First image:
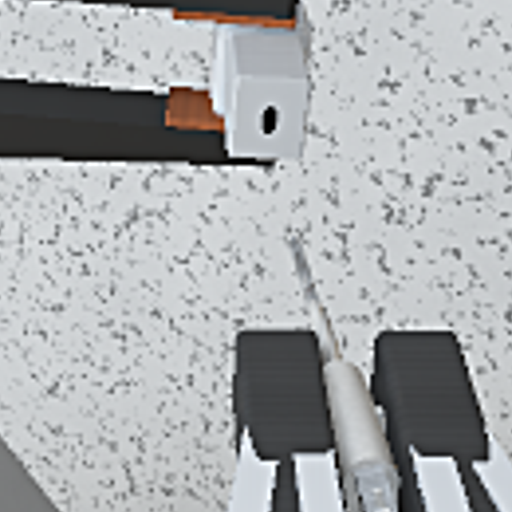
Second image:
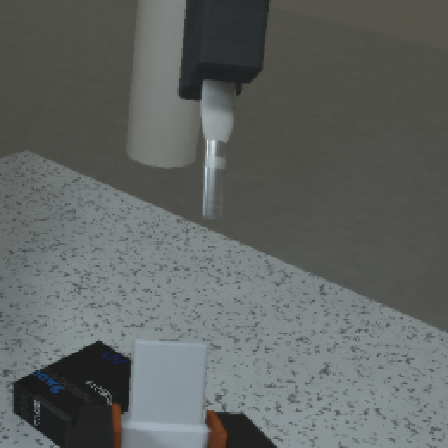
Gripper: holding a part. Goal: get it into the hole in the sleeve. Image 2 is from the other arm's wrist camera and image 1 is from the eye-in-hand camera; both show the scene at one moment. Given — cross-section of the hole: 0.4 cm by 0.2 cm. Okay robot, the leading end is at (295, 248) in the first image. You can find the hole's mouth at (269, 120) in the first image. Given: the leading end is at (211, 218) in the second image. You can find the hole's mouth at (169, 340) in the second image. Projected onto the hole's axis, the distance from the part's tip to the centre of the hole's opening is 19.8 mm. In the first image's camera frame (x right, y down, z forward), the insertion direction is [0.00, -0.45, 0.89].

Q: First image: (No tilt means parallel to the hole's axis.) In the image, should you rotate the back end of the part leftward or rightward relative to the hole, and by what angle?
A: Leftward, 4.7°
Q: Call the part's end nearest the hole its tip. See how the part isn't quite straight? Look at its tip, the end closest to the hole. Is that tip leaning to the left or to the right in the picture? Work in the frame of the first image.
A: Left
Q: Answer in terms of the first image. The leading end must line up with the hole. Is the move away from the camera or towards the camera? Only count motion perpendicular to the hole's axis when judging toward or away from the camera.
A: towards
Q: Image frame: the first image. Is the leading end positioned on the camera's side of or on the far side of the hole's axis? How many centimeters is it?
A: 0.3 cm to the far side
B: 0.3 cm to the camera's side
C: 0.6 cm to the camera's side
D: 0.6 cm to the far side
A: D
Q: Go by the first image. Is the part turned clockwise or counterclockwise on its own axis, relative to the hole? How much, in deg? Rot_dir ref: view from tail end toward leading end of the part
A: Hard to tell from this view: probably between 1.0 degrees counterclockwise and 34.0 degrees counterclockwise. I'd look again from closer, or from another side.
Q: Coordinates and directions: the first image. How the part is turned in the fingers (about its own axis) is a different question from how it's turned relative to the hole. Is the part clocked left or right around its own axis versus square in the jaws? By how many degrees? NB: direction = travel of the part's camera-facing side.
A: Unclear from this view: probably between 26.0 degrees left and 6.0 degrees right. I'd look again from closer, or from another side.
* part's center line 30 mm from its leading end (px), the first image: (355, 435)
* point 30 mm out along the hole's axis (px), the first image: (292, 260)
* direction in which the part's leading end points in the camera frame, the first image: [-0.08, -0.44, 0.89]
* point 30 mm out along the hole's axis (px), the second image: (183, 146)
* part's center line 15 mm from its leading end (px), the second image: (217, 121)
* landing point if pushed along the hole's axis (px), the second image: (202, 341)
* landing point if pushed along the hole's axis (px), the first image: (280, 159)
